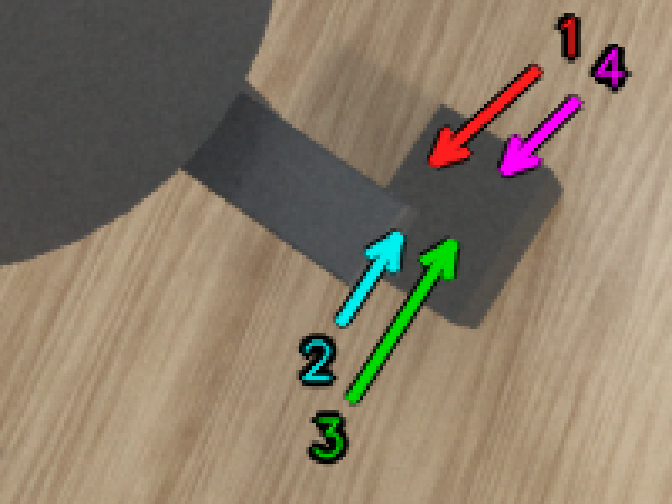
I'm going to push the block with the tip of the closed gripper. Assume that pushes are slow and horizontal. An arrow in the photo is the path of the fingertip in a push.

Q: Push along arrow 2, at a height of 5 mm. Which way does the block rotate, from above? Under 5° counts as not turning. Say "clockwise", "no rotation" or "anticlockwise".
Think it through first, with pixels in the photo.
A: The push goes from [342, 321] to [396, 238].
In the photo, it goes mostly up.
The center of mass is at [459, 220]. Projected to the push's height, it's at [468, 226].
The push's line passes left of the center of mass.
Pushing up, left of the center of mass, turns it clockwise.
Answer: clockwise
